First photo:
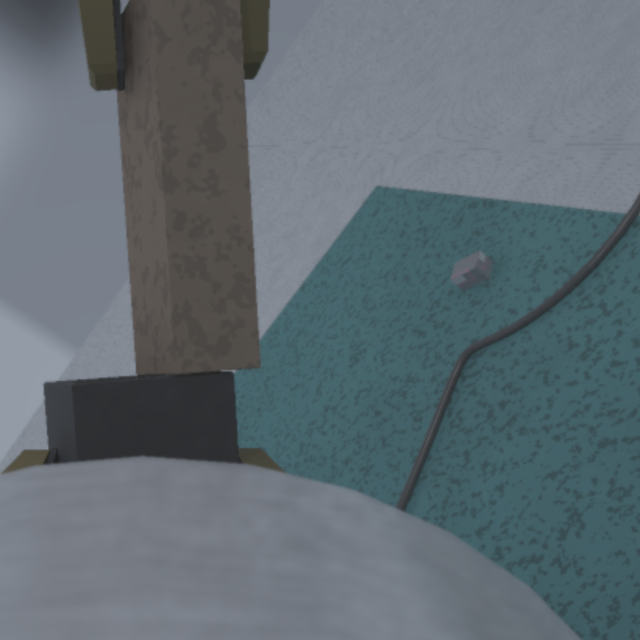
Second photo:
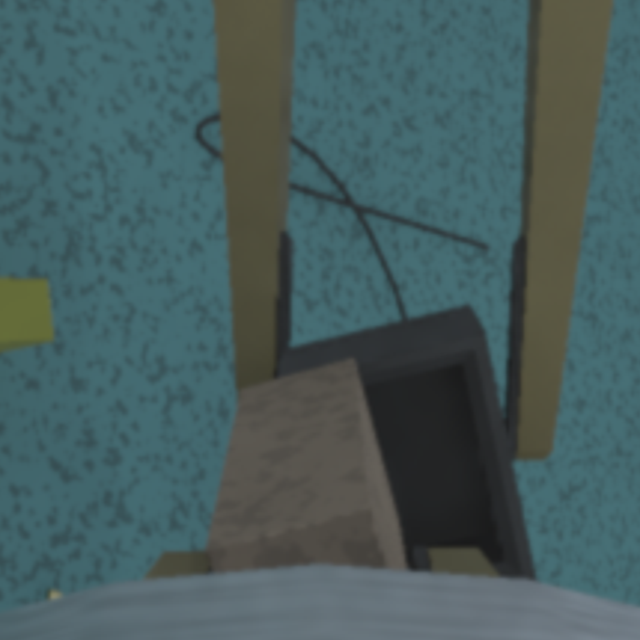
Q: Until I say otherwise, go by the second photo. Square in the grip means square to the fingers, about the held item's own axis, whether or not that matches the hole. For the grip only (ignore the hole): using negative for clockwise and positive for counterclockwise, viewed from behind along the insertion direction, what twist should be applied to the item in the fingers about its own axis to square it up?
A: -15°
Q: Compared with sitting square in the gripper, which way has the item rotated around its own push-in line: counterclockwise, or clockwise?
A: It has rotated counterclockwise, by 15 degrees.
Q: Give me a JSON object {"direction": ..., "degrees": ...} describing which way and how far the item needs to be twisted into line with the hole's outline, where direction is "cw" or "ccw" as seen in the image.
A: {"direction": "cw", "degrees": 2}
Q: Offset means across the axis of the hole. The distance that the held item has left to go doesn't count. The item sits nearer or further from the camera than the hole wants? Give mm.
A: Nearer, 6 mm.
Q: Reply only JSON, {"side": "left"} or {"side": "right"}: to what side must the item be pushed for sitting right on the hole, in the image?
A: {"side": "right"}
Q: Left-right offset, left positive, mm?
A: 12 mm
